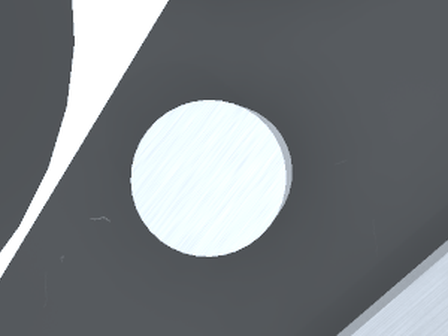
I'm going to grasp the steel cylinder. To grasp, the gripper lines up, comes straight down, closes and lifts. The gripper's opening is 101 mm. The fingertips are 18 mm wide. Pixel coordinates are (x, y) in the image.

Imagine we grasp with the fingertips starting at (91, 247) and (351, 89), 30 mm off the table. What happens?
It's held firmly, and lifts cleanly.
